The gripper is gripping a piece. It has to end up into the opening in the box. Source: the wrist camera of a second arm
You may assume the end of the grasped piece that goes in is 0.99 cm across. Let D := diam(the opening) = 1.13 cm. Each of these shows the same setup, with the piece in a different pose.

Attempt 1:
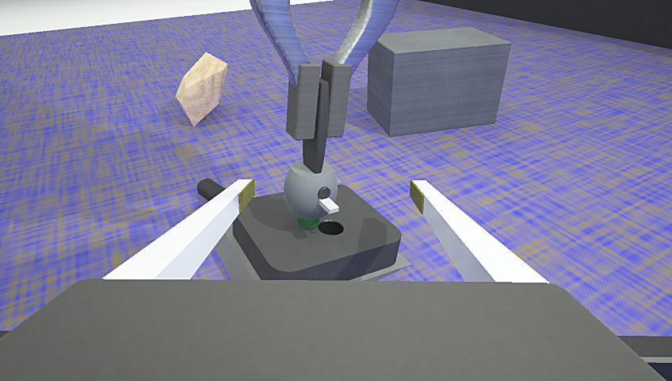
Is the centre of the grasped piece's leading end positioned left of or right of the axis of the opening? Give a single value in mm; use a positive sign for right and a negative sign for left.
-10.1
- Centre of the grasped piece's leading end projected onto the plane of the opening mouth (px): (308, 225)

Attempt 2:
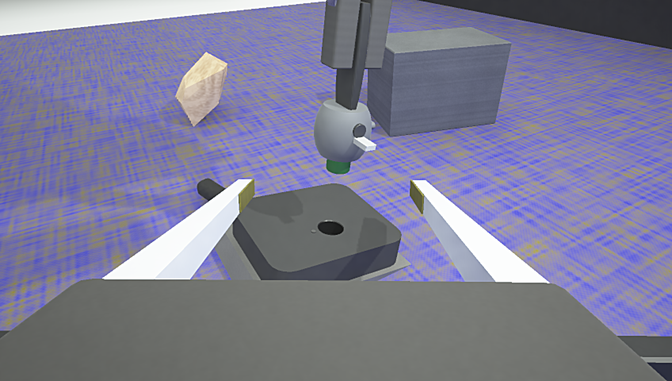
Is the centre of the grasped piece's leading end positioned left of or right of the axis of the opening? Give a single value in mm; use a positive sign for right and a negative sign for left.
-0.1
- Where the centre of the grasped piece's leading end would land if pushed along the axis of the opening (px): (330, 227)

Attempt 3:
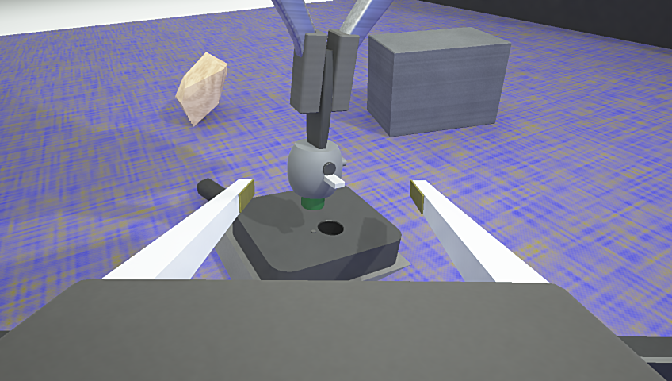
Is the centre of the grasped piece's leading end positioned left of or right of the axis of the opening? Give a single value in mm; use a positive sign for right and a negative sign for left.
-8.9
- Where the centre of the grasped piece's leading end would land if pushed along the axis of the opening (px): (310, 229)

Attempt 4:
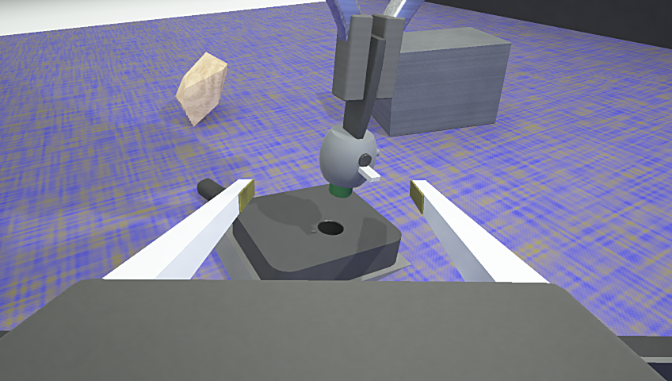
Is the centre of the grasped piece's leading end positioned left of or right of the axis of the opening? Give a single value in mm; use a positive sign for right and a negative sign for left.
1.9
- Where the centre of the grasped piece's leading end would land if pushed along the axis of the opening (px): (334, 230)

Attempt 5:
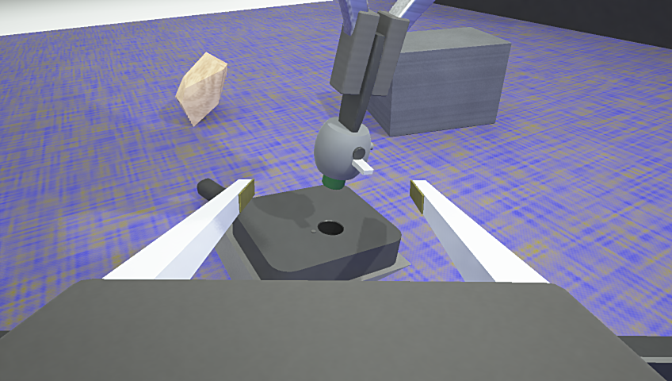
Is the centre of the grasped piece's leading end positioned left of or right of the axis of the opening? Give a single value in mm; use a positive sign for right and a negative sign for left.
-1.4
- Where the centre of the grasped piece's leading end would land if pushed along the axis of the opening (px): (328, 224)

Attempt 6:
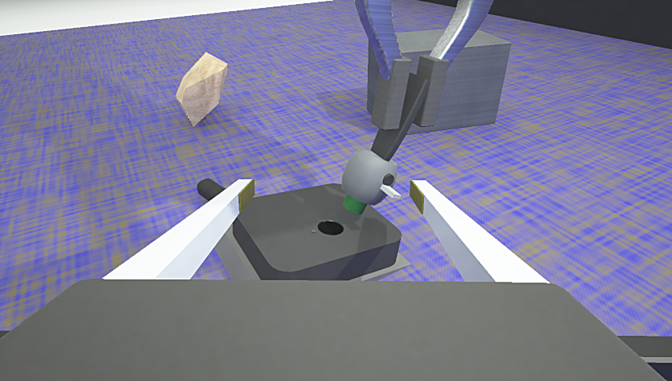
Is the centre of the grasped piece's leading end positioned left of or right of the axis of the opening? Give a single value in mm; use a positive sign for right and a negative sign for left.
8.4
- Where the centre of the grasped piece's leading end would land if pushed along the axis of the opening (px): (350, 223)

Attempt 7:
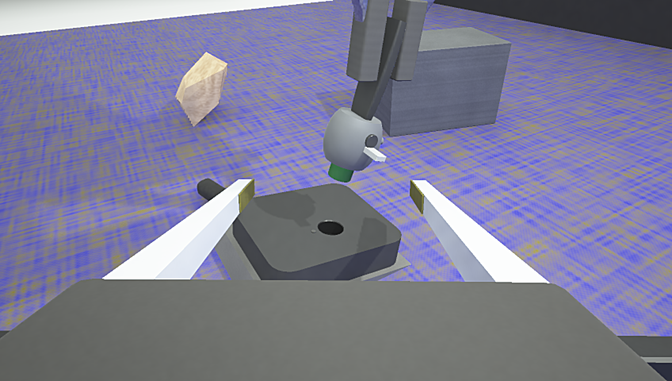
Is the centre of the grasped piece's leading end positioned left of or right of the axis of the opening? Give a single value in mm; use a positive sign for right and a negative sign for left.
0.8
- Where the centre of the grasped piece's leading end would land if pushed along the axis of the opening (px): (332, 229)

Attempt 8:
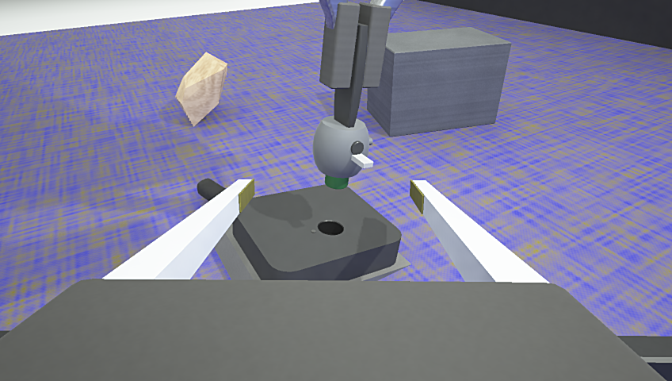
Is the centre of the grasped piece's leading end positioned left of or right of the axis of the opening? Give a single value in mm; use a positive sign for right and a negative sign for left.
0.0
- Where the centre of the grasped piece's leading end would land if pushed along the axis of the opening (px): (330, 227)
